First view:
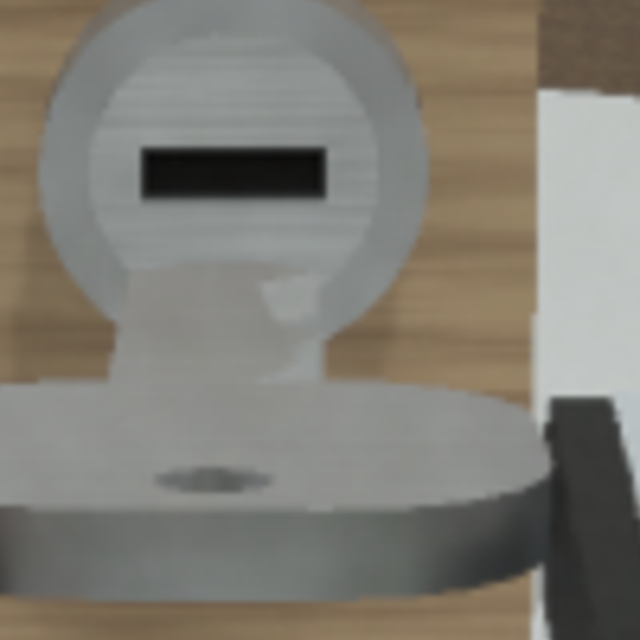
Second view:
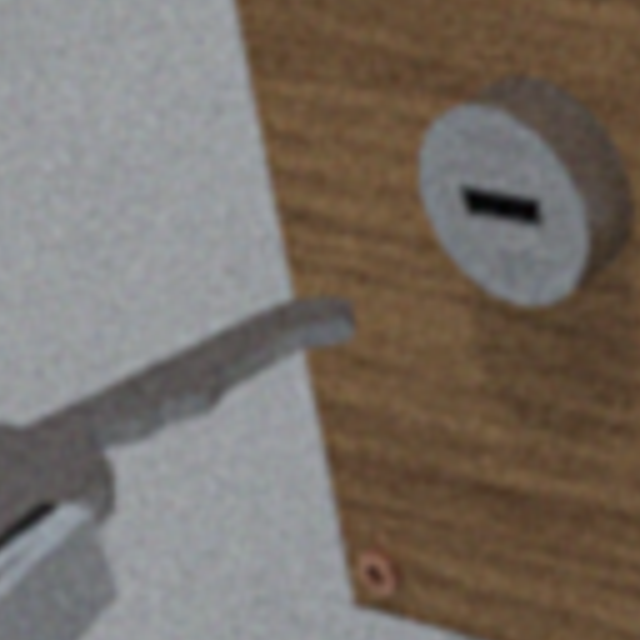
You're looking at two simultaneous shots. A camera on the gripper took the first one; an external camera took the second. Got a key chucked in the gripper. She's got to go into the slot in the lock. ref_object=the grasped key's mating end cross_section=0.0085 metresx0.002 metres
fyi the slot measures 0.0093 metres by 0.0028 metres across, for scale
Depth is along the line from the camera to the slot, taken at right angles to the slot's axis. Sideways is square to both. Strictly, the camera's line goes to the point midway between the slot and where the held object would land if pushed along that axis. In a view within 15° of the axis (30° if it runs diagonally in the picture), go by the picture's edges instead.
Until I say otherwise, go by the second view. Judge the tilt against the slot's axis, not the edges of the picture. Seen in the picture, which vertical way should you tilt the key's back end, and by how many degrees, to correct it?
Down, 5°

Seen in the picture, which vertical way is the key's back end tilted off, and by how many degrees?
Up, 5°

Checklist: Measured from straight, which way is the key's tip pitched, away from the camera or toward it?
The tip is pitched 3° away from the camera.

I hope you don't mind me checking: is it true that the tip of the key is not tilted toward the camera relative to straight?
Yes

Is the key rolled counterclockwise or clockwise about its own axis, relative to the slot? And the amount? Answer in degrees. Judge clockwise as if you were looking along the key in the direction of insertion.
1 deg clockwise

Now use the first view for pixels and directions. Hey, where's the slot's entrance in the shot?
(233, 174)

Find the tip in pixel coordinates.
(226, 282)

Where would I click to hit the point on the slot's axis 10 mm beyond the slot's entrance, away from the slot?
(233, 224)

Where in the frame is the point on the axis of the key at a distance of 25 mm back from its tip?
(220, 383)

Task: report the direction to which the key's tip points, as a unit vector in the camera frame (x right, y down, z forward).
[0.01, -0.16, 0.99]

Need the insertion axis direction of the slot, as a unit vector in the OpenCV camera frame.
[0.01, -0.26, 0.96]

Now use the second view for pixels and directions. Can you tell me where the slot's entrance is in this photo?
(502, 206)

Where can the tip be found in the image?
(342, 309)

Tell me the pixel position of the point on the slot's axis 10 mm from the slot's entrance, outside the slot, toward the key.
(427, 255)

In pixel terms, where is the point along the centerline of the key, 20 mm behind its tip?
(169, 394)

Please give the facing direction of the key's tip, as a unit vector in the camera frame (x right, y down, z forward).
[0.56, -0.20, 0.81]

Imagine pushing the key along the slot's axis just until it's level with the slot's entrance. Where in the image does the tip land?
(499, 205)

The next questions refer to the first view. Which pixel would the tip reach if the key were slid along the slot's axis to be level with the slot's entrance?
(228, 173)

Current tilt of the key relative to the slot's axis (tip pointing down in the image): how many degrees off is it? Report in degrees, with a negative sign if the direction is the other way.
6

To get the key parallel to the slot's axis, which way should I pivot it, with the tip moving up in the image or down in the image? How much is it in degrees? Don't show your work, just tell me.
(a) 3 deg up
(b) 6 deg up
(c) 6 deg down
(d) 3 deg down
b

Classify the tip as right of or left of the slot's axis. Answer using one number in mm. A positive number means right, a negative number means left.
-0.3
